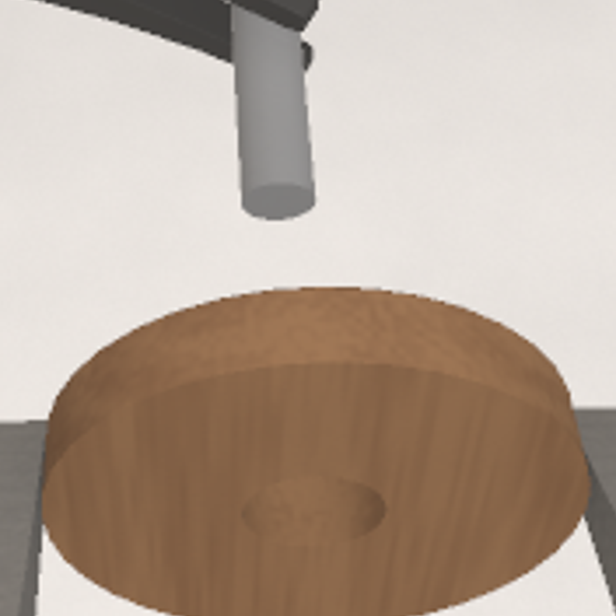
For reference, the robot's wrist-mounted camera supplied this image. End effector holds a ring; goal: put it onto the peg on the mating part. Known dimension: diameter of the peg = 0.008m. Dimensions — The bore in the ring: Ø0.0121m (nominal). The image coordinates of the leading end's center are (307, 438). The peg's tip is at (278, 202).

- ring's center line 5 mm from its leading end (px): (312, 493)
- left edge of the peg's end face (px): (241, 204)
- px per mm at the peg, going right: 9.4
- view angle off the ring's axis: 61°
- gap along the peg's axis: 29 mm
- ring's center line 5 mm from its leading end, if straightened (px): (312, 497)
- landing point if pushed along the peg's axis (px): (284, 150)
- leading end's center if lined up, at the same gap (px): (299, 479)

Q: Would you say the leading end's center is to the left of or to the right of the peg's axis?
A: right

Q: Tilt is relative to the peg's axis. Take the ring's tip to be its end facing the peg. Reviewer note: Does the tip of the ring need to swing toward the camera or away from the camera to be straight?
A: The tip needs to swing 9° toward the camera.

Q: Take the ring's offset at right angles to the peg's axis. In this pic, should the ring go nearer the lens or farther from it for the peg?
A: Farther
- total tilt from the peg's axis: 9°
